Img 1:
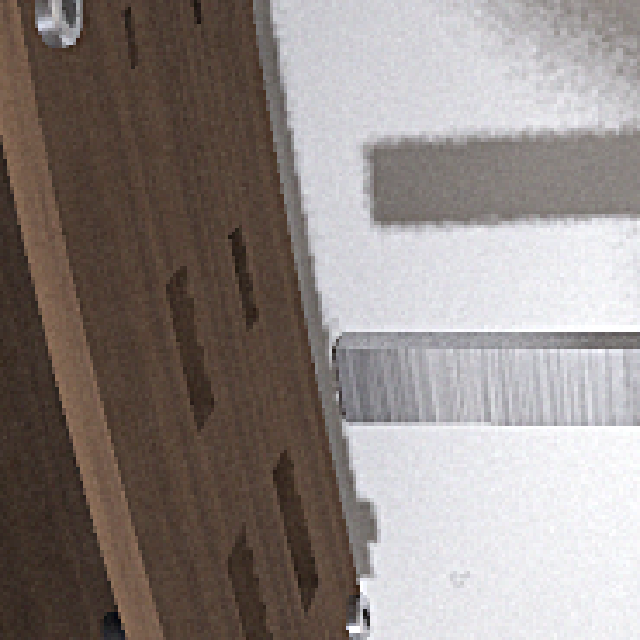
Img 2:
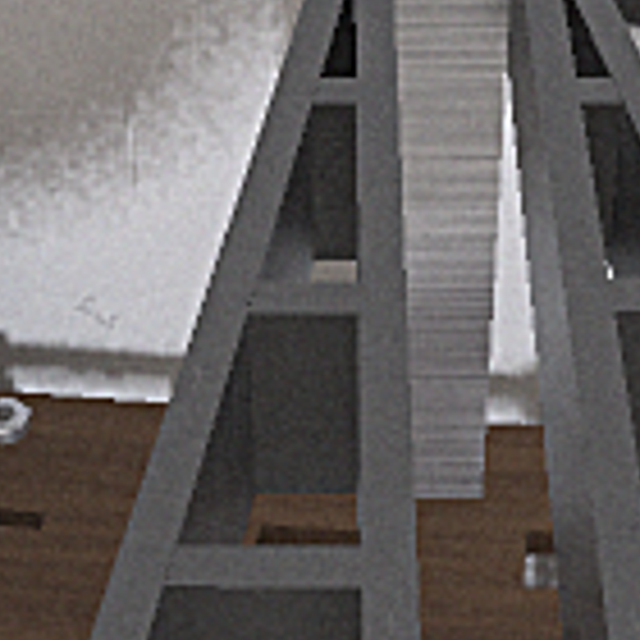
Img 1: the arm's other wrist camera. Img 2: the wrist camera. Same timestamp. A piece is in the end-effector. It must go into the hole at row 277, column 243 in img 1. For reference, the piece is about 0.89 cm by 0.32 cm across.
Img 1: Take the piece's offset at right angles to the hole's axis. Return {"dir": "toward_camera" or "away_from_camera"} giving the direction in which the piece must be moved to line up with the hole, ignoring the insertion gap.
{"dir": "toward_camera"}
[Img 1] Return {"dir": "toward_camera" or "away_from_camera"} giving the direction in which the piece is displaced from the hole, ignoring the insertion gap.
{"dir": "away_from_camera"}
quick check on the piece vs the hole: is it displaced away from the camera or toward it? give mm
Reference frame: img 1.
away from the camera, 3.8 mm
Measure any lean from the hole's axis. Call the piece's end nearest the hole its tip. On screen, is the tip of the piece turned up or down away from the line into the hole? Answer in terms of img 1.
up
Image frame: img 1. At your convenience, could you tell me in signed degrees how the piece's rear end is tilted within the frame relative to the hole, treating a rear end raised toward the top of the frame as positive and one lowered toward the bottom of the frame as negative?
-5°
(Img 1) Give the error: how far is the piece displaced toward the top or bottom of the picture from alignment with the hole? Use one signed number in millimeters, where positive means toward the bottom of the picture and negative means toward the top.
+11.0 mm
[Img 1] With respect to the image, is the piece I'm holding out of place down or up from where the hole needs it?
down
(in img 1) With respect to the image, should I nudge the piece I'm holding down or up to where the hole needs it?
up
